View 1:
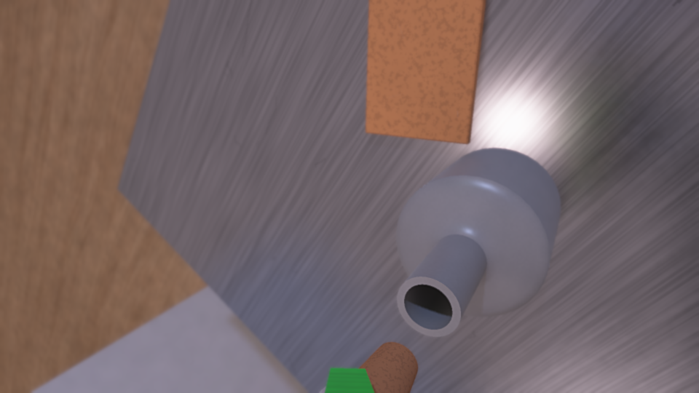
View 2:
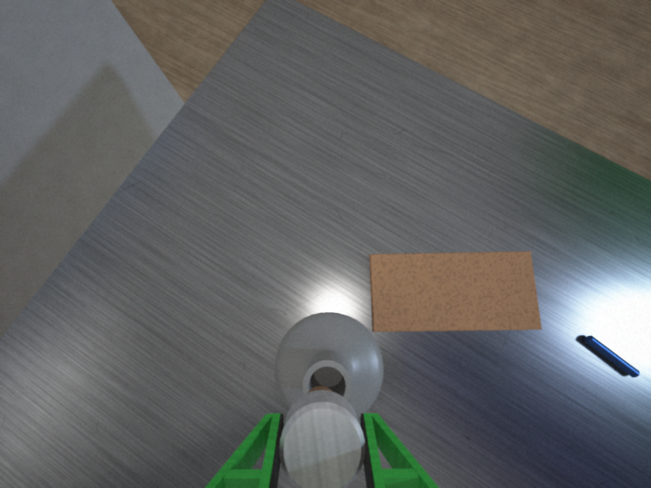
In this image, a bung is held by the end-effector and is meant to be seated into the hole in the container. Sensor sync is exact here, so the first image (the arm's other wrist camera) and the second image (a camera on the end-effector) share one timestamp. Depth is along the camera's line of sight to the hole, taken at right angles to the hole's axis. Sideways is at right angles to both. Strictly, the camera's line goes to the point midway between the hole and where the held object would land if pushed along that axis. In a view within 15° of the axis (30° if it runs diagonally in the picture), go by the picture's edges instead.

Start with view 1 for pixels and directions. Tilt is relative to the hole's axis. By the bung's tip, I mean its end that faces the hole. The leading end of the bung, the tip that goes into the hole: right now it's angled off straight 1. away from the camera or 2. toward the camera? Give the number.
1
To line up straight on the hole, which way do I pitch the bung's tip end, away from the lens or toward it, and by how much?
Toward the lens, 3°
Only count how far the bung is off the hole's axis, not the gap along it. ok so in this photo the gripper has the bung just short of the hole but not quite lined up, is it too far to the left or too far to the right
too far to the right
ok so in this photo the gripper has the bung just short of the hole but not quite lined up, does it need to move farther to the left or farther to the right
farther to the left
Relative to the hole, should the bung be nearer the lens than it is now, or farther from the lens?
Nearer
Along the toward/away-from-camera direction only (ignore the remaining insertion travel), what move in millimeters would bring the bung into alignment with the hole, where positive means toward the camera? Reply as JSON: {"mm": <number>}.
{"mm": 1}
